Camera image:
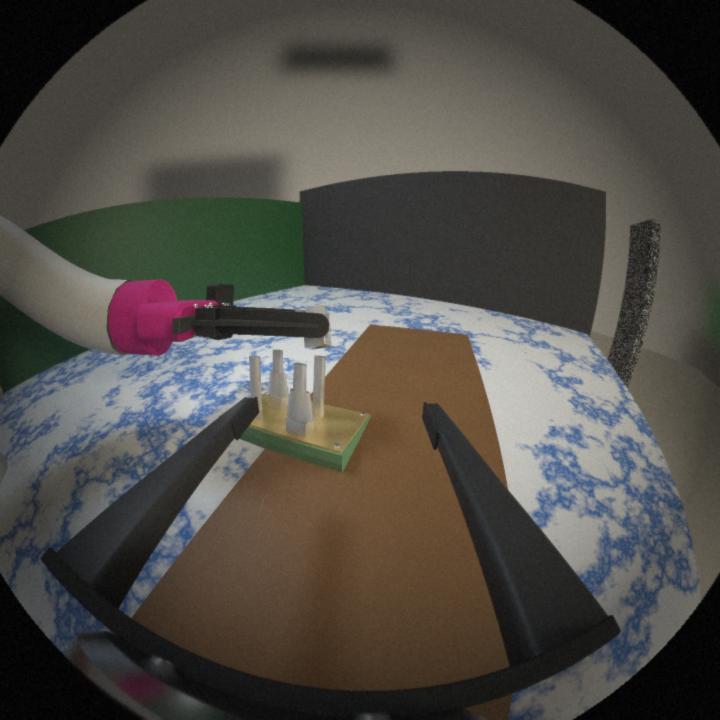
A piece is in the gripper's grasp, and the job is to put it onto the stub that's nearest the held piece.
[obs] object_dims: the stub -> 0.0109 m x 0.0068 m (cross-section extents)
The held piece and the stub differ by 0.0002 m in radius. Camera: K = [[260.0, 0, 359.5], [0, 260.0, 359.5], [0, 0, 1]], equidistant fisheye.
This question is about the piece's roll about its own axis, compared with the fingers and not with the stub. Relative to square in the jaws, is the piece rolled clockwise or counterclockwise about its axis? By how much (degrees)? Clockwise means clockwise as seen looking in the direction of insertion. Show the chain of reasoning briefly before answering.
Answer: Across its leading end, its midline runs from [308, 349] to [328, 345]
Square in the fingers, that would run from [306, 348] to [329, 346]
So it's rolled about 24° clockwise
So: 24 degrees clockwise
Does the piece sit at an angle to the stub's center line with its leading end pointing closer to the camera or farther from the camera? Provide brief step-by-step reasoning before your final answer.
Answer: If it were straight, the piece would be seen about 80° from end-on
It's seen about 101° from end-on
Its rear end leans 101 - 80 = 21° farther from the camera, so its leading end points closer to the camera
So: closer
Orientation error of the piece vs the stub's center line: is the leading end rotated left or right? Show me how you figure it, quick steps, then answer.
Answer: Leading end at [318, 347]
30 mm back along its center line: [315, 313]
If it were straight, that would be at [320, 311]
The difference has a component of 4.5 px left
At about 1.18 px/mm, that's 4.5 / 1.18 = 3.8 mm
Its rear end leans asin(3.8 / 30) = 7° that way, so its leading end points right
So: right
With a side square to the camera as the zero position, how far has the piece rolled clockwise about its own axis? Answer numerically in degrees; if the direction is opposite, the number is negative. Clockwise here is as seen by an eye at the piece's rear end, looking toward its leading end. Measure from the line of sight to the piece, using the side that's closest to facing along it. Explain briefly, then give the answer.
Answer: Across its leading end, its midline runs from [308, 349] to [328, 345]
Square to the camera, that would run from [306, 348] to [329, 346]
So it's rolled about 23° clockwise
So: 23
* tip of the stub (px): [319, 356]
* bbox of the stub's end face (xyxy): [314, 355, 325, 357]
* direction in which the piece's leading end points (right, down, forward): [0.11, 0.99, -0.13]
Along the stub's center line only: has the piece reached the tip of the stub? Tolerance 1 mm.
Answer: no
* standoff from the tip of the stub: 9.5 mm
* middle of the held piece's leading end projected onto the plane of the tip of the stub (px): [317, 358]
